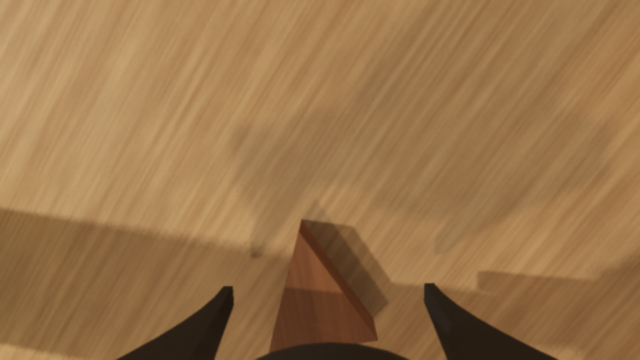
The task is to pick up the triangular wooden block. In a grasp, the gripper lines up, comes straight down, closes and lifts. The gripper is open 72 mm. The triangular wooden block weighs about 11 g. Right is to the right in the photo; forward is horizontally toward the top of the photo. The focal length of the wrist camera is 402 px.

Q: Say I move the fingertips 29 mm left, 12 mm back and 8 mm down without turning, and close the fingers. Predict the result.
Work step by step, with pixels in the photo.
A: Open fingertips: (167, 311) and (344, 308)
Their height above the table: 11 mm
Way in: a finger hits the triangular wooden block at (351, 305).
Answer: A finger hits the triangular wooden block on the way in.
